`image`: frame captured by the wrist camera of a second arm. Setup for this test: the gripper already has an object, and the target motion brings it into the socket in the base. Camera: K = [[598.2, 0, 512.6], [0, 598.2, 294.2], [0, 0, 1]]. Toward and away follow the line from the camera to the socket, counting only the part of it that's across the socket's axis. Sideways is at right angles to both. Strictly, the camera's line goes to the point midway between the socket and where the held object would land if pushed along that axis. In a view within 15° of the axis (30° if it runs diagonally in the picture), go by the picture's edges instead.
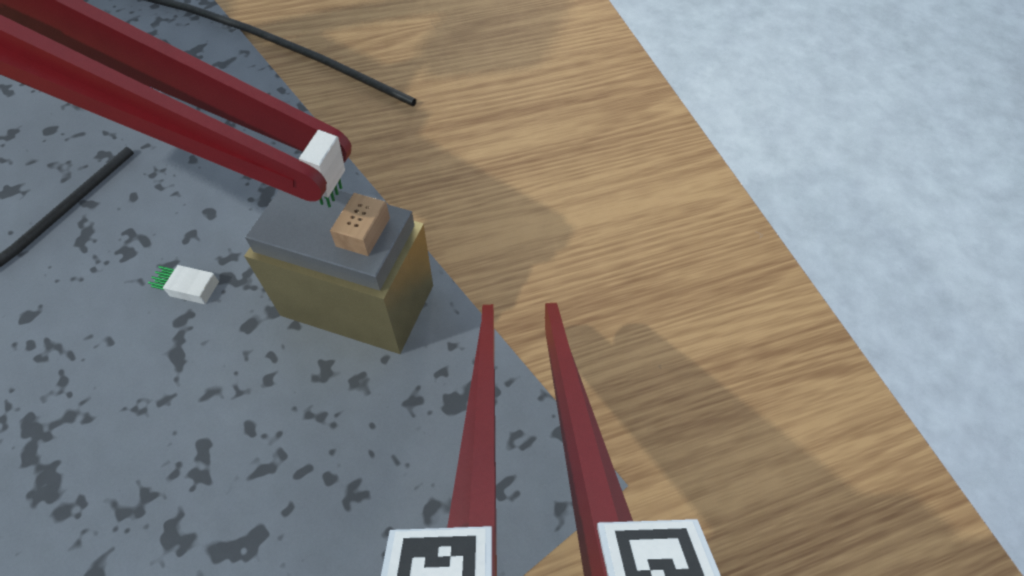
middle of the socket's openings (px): (358, 215)
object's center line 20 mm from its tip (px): (320, 154)
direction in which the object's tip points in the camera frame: [-0.12, 0.44, 0.89]
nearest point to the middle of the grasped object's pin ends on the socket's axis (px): (356, 208)
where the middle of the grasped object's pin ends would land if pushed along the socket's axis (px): (333, 202)
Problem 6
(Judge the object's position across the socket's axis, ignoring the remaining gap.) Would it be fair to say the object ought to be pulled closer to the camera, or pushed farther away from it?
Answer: pulled
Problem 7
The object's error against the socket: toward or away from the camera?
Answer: Away
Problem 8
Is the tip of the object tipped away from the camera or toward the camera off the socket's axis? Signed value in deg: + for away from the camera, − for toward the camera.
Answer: 7
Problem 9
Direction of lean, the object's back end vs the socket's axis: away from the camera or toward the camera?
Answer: toward
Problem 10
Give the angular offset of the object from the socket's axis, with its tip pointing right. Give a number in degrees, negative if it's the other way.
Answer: -3
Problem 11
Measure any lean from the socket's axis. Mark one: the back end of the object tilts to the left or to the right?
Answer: right
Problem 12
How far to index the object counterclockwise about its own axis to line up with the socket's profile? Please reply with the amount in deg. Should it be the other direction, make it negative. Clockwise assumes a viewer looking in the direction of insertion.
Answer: 1
